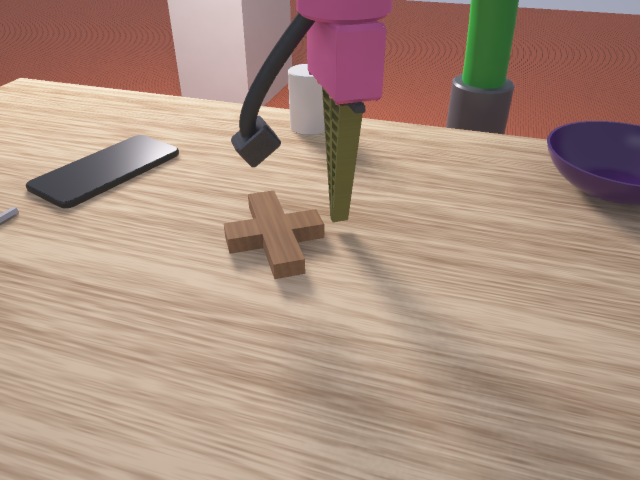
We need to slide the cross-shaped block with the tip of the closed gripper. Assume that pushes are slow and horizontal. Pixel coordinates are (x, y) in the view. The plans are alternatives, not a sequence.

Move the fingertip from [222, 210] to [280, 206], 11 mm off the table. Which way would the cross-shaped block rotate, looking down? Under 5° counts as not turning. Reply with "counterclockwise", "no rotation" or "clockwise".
clockwise

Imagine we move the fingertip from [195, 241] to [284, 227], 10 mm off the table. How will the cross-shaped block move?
It slides along with almost no turn.

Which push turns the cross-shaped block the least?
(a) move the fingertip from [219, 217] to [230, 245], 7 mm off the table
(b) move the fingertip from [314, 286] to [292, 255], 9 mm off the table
(b)
